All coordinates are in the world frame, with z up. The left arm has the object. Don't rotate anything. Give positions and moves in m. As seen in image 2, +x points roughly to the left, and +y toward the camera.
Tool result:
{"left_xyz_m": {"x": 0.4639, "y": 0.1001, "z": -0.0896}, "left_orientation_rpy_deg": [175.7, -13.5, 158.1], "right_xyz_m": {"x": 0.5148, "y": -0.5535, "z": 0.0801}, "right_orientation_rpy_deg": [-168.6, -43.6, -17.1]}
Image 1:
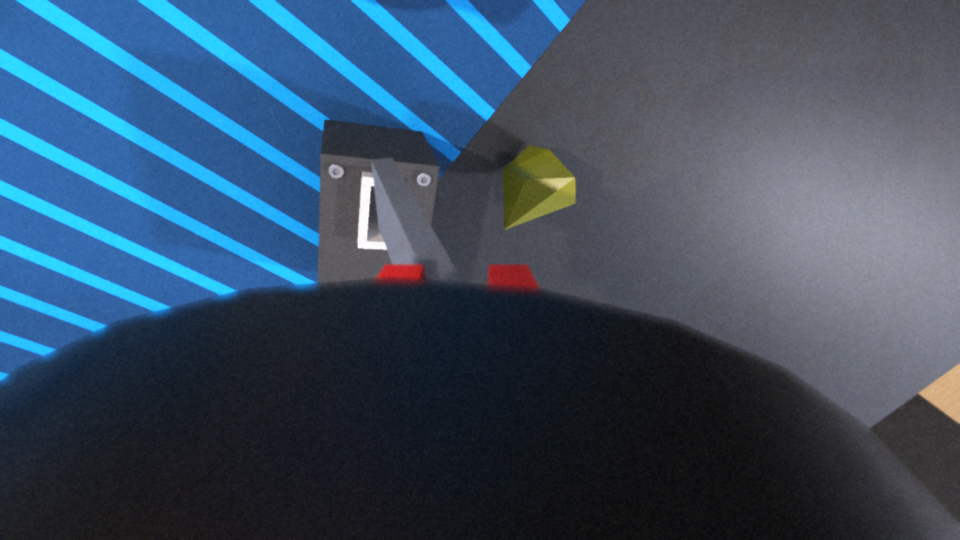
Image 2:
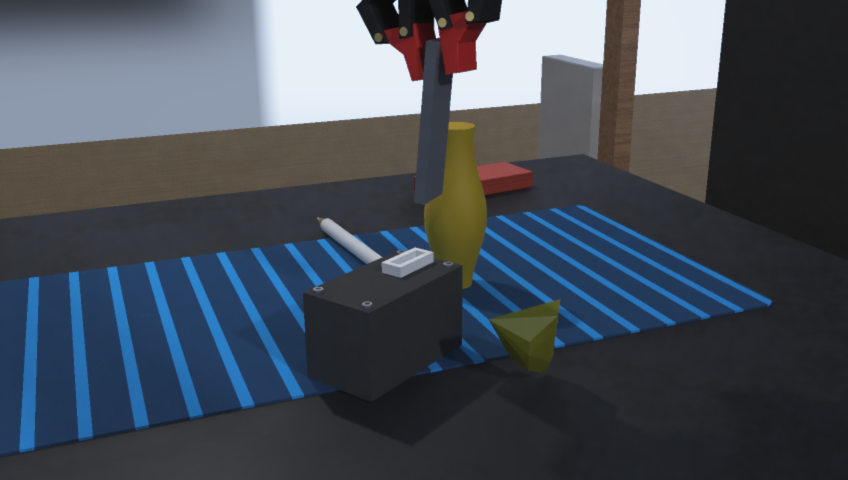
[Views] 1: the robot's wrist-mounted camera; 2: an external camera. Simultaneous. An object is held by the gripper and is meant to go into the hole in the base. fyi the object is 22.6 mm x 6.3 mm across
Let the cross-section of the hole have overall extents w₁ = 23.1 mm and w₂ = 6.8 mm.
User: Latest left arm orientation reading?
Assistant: [175.7, -13.5, 158.1]
